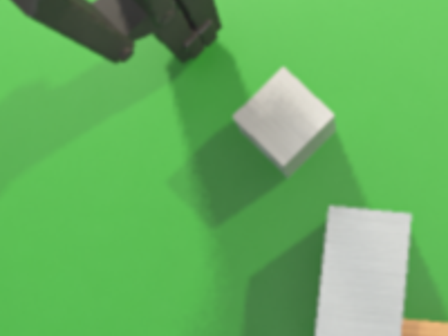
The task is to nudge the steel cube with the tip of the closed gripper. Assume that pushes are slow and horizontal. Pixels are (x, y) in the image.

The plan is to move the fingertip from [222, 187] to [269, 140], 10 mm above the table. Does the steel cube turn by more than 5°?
No
